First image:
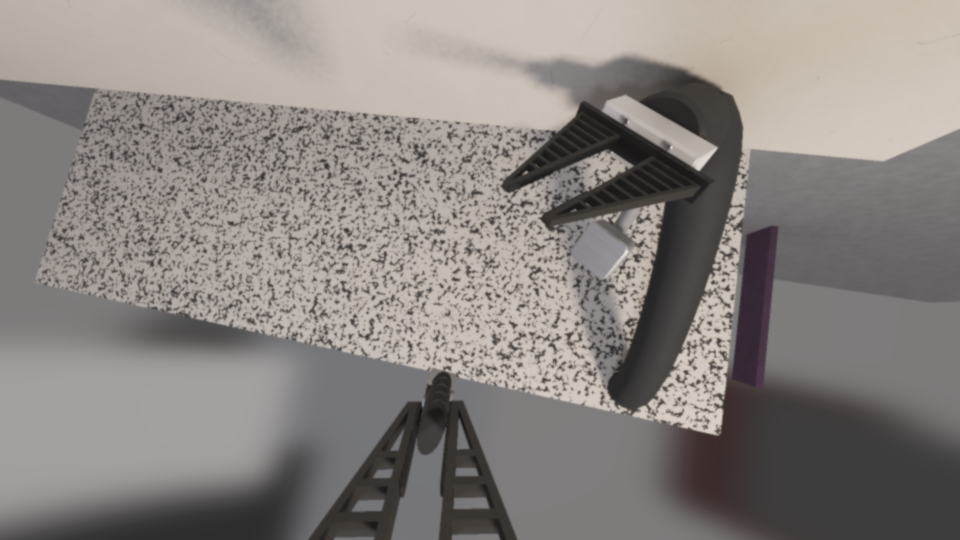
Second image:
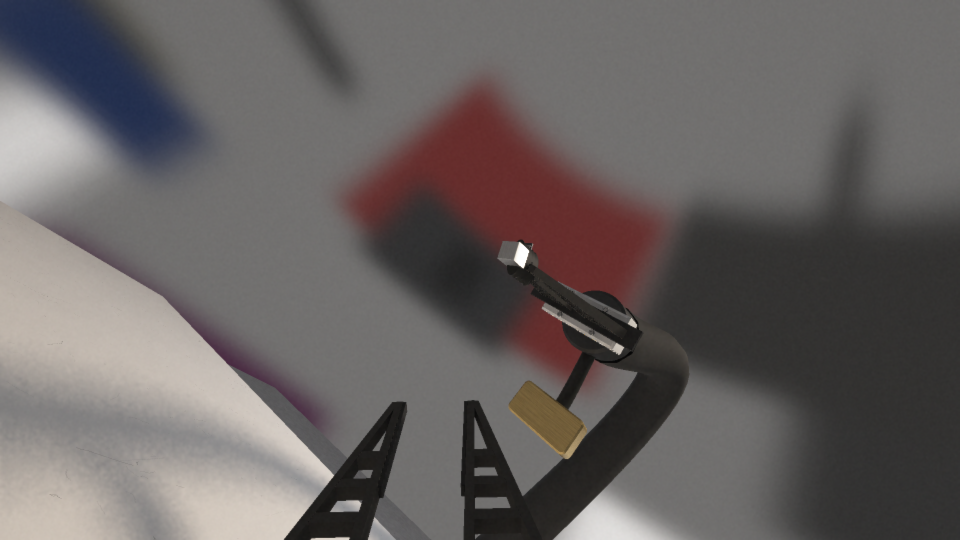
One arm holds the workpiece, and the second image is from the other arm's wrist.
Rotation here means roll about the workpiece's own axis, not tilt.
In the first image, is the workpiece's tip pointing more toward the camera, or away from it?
Away
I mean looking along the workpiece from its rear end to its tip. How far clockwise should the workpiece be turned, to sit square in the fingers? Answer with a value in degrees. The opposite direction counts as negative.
-17
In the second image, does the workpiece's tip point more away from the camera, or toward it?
Toward
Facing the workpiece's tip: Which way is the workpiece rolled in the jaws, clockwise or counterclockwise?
Counterclockwise
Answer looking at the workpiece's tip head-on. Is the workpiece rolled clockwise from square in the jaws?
No
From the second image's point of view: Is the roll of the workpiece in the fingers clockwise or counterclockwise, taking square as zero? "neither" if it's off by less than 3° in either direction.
Counterclockwise
